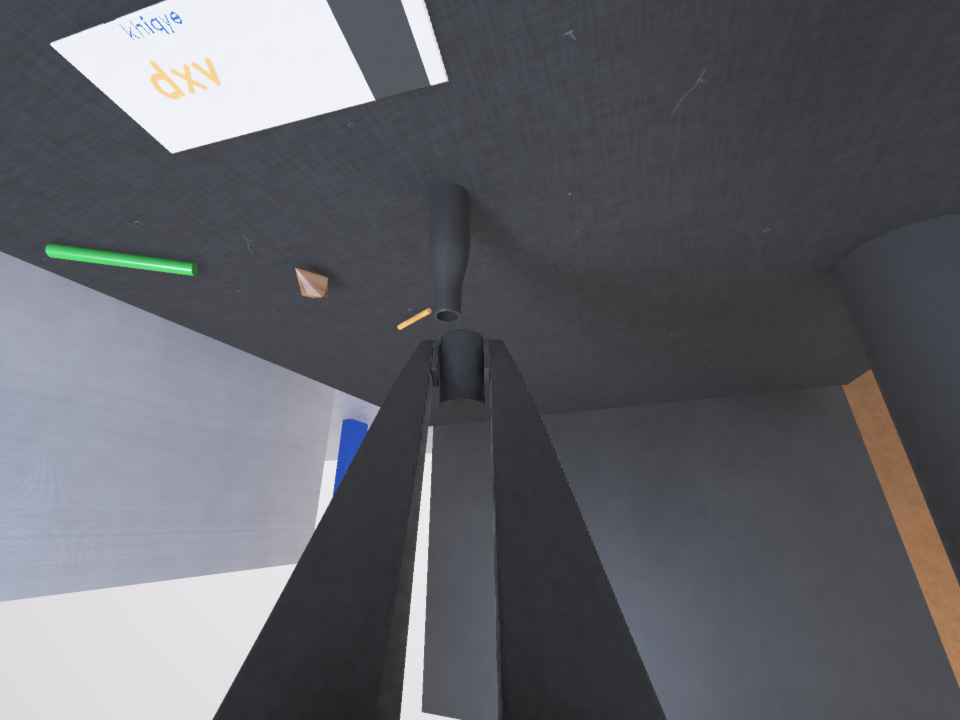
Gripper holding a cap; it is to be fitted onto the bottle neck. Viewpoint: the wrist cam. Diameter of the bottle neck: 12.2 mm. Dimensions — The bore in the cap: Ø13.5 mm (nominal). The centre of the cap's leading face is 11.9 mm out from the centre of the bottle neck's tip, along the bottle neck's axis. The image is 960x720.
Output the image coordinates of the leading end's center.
[462, 339]

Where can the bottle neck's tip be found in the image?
[447, 316]

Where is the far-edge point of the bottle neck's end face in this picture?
[447, 322]

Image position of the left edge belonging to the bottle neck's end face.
[433, 316]

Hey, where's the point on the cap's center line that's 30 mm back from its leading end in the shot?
[462, 406]

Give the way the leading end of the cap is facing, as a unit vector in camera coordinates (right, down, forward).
[-0.02, -0.91, 0.42]

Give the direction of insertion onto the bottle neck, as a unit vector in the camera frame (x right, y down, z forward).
[-0.01, -0.92, 0.39]

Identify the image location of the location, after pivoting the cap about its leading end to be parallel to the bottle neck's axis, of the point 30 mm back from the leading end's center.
[461, 406]

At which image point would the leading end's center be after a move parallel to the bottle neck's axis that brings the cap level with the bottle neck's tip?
[462, 315]

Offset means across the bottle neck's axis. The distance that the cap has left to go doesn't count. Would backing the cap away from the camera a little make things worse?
No

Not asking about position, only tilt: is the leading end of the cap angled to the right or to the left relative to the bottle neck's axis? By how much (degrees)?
0°

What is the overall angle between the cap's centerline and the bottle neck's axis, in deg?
2°
